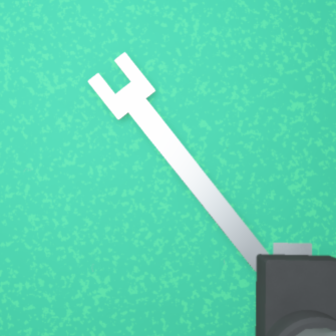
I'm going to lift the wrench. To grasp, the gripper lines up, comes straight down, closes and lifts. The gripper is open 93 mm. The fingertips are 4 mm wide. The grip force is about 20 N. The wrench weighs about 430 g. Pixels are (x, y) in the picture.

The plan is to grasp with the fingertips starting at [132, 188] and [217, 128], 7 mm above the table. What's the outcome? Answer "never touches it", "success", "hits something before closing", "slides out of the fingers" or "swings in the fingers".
success
